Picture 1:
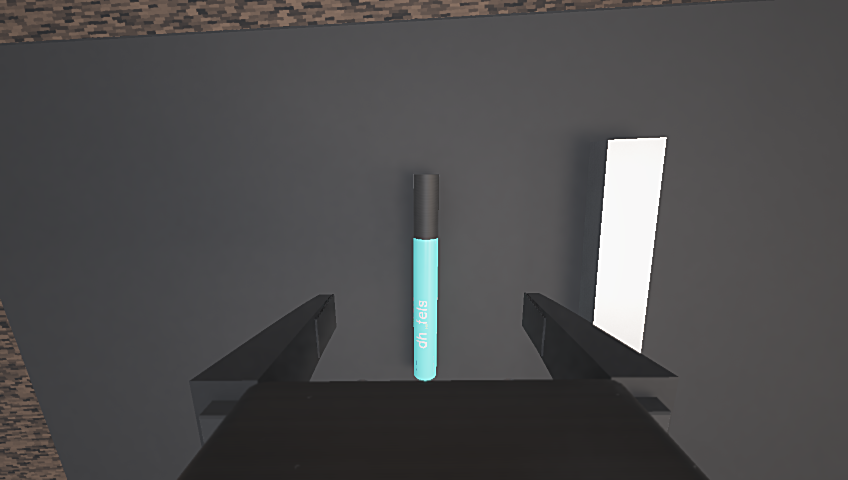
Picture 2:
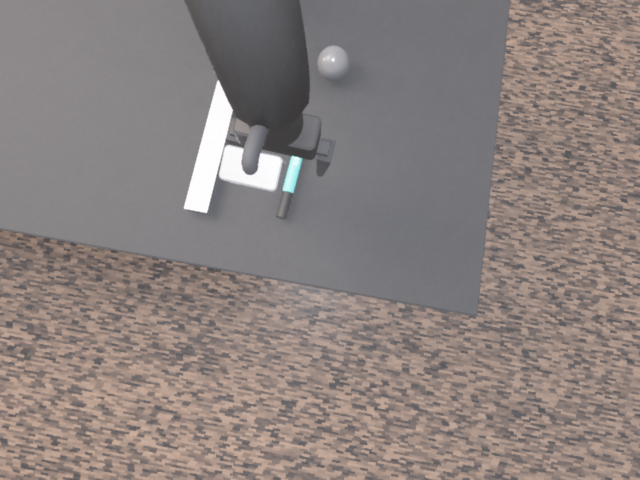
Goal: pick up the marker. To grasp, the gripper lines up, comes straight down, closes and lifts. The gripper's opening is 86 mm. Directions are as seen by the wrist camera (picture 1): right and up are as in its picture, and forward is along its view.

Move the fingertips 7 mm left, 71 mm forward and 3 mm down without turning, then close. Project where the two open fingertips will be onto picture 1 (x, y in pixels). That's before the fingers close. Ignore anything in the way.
[353, 291] and [480, 290]

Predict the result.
It's held firmly, and lifts cleanly.

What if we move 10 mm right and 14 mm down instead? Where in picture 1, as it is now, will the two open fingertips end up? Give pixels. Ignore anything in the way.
[356, 341] and [544, 340]

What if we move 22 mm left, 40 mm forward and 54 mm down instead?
[316, 388] and [464, 387]
